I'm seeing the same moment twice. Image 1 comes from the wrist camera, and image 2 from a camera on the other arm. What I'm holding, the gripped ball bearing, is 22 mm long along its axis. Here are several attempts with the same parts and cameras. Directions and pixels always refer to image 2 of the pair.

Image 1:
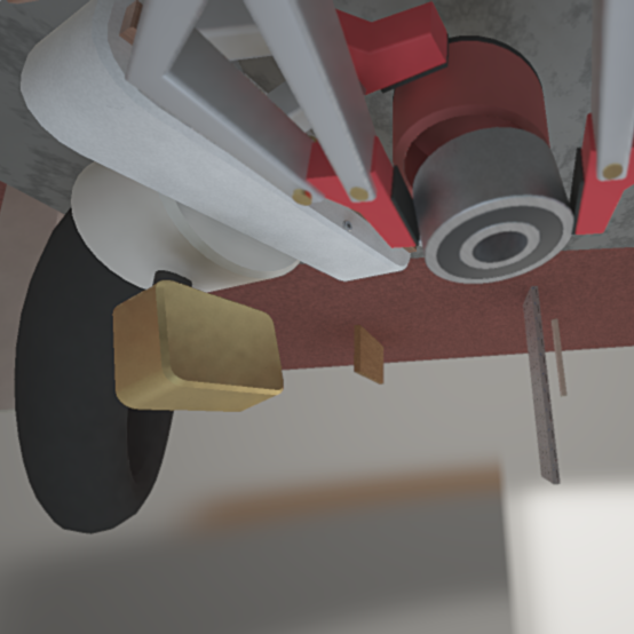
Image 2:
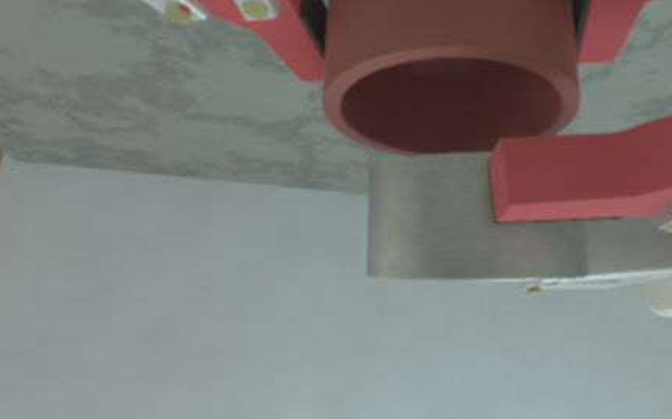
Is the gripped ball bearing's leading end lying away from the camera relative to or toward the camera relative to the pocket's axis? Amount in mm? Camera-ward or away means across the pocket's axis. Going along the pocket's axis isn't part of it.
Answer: Away, 5 mm
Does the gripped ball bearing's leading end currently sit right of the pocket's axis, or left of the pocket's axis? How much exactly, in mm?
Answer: Right, 5 mm
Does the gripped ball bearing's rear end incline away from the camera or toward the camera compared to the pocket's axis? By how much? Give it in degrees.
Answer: Away, 9°
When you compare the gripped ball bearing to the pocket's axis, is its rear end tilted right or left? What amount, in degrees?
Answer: Left, 1°
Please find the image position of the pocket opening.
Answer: x=451, y=116

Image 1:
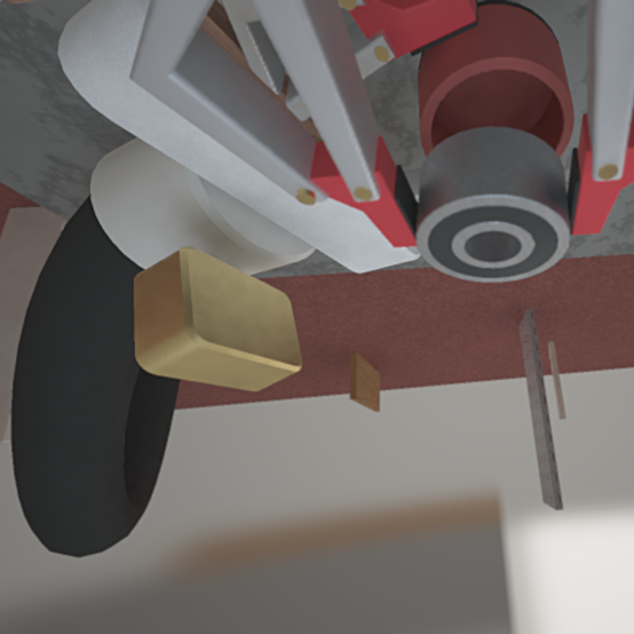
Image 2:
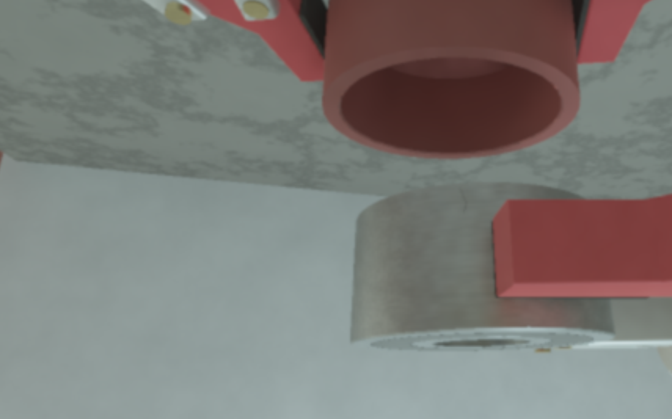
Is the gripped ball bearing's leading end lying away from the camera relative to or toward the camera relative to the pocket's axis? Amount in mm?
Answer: Toward, 3 mm
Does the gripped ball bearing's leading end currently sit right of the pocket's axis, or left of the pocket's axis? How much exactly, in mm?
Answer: Right, 5 mm
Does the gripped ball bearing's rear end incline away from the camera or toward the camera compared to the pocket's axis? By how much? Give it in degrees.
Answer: Toward, 5°
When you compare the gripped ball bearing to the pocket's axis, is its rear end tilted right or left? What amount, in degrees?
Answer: Right, 1°
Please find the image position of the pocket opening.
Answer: x=451, y=116

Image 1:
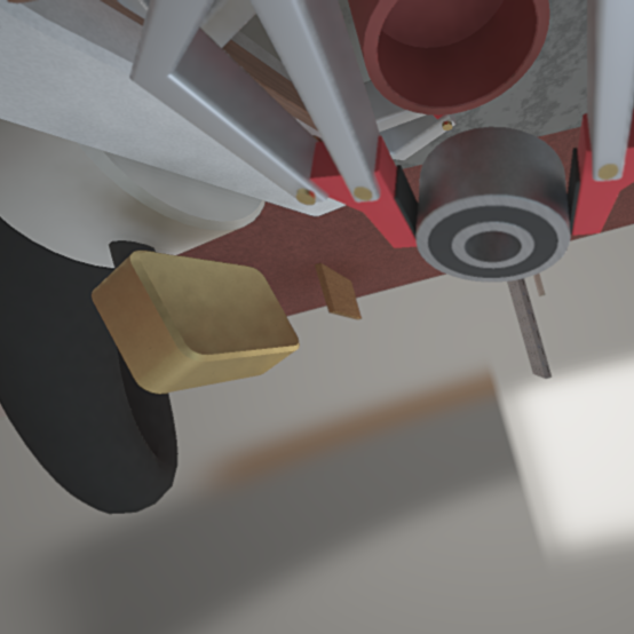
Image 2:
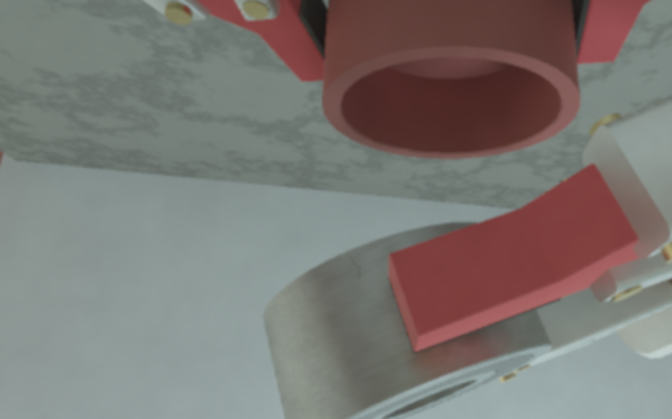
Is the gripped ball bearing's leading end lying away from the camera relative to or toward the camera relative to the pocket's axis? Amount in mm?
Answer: Toward, 2 mm
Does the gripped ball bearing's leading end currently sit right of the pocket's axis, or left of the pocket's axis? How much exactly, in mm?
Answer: Left, 12 mm
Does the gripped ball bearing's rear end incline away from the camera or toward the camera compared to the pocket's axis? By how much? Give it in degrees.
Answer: Toward, 11°
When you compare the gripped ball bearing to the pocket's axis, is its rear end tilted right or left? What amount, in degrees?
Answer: Right, 20°
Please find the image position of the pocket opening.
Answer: x=451, y=116

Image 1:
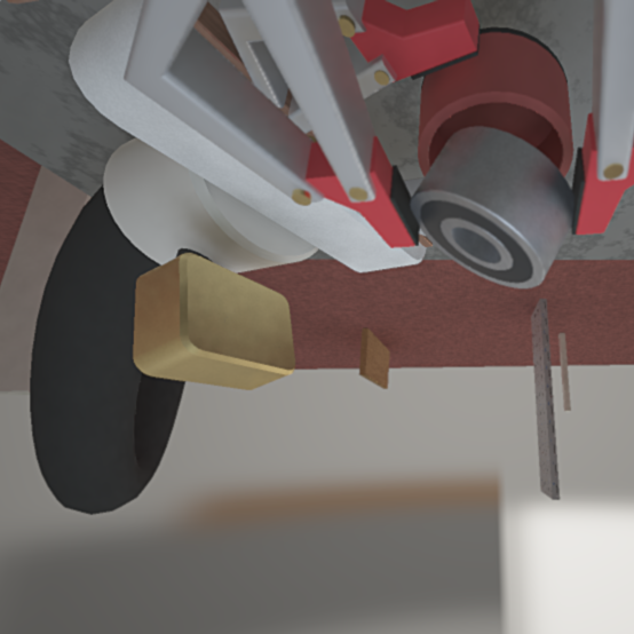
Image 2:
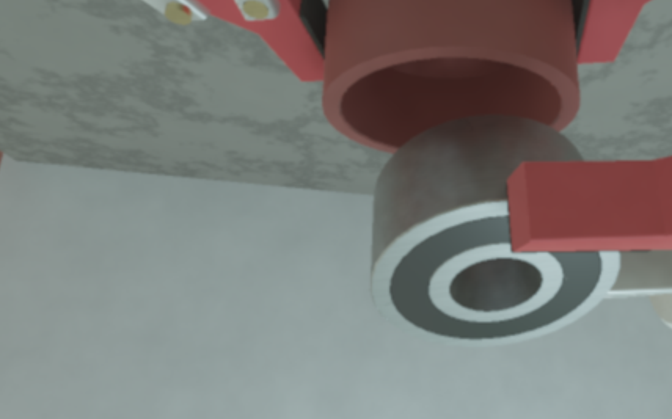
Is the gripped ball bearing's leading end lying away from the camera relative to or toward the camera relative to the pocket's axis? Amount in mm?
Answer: Away, 6 mm
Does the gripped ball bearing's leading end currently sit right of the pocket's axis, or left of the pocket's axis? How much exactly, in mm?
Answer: Right, 6 mm
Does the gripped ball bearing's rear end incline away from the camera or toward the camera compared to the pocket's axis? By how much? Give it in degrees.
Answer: Toward, 28°
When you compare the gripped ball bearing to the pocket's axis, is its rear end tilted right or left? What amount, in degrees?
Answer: Right, 5°
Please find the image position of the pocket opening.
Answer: x=451, y=116

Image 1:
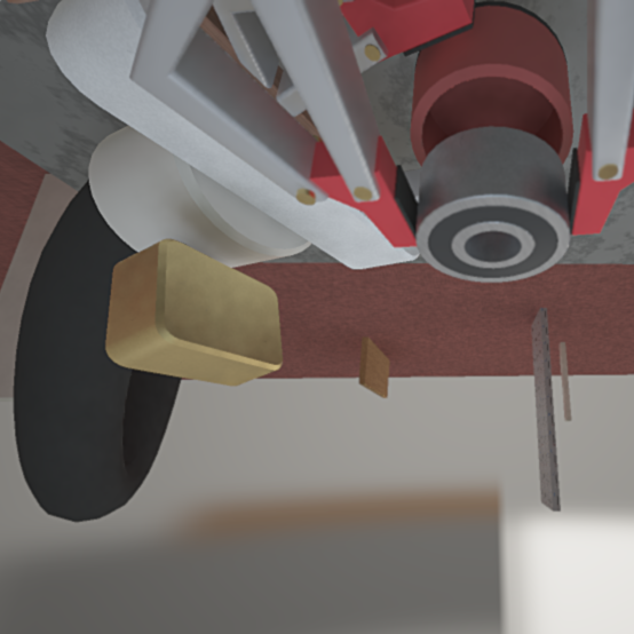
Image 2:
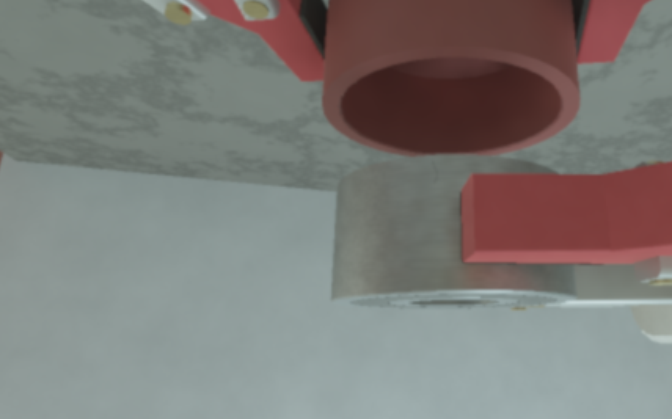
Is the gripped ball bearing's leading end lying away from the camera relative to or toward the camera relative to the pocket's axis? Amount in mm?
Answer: 0 mm
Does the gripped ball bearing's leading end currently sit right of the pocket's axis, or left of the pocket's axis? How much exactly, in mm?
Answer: 0 mm
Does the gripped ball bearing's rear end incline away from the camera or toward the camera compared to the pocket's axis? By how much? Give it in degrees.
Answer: 0°
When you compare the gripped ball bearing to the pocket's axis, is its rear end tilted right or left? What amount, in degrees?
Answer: 0°
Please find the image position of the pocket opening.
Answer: x=451, y=116
